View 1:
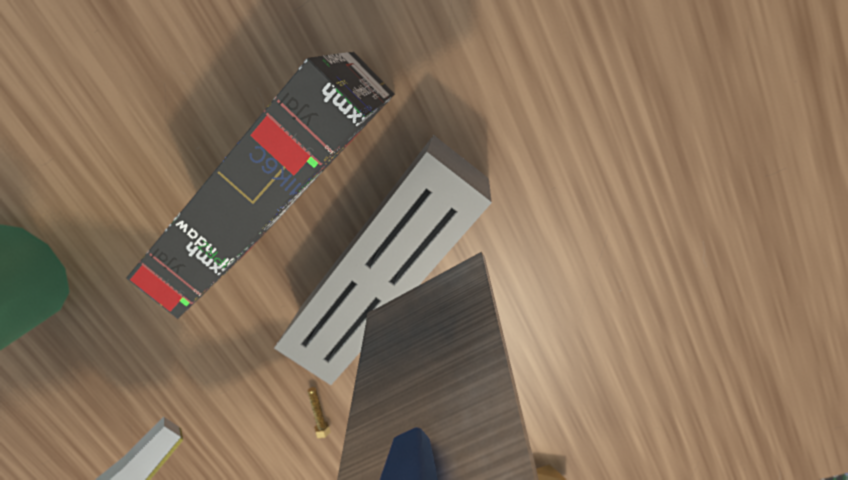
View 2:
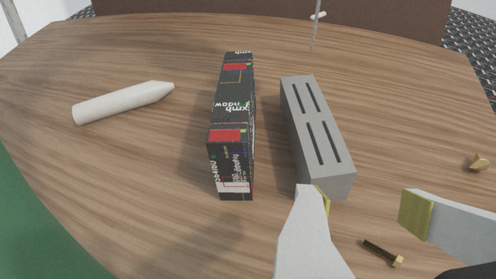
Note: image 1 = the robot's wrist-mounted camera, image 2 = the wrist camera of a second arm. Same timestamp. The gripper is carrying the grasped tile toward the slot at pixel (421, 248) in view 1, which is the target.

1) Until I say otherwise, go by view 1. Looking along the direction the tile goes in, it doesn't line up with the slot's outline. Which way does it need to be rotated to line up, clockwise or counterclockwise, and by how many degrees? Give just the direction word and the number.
counterclockwise 20.8
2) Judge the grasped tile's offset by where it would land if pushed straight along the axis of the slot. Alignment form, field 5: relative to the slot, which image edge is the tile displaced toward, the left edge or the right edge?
Right edge
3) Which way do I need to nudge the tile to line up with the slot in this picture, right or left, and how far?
Left, 4.4 mm
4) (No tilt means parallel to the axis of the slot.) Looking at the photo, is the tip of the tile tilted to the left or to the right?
To the left.
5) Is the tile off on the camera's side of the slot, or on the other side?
the camera's side
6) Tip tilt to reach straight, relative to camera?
2.1° away from the camera.
